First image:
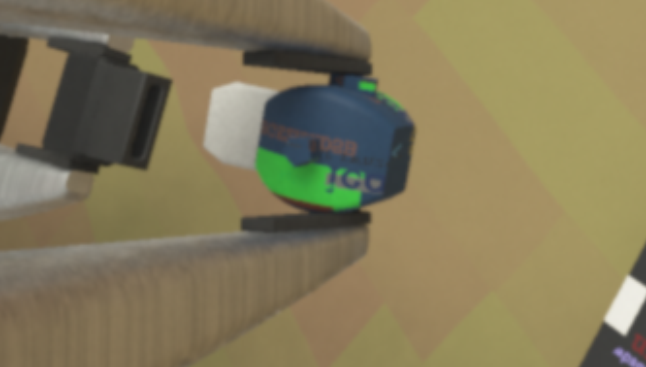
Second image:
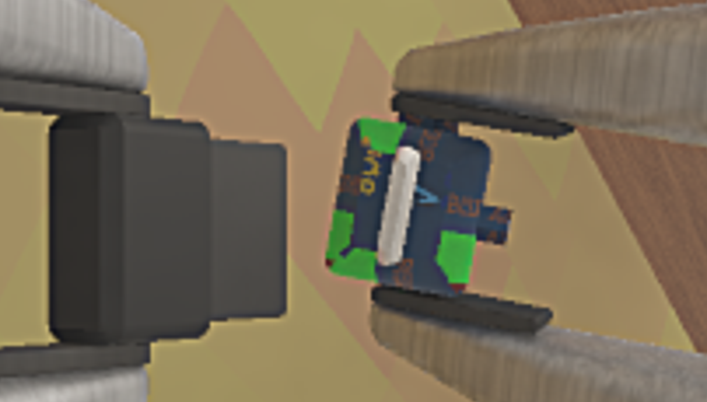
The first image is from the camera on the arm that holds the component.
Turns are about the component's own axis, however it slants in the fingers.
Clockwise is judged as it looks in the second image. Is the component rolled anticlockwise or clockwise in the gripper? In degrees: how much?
4° clockwise
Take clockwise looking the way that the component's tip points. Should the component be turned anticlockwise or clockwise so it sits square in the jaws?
clockwise
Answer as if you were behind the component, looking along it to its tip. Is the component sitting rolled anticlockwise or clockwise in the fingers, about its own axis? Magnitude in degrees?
4° anticlockwise
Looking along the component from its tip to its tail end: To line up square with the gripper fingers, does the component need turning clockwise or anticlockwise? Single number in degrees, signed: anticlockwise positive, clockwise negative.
4
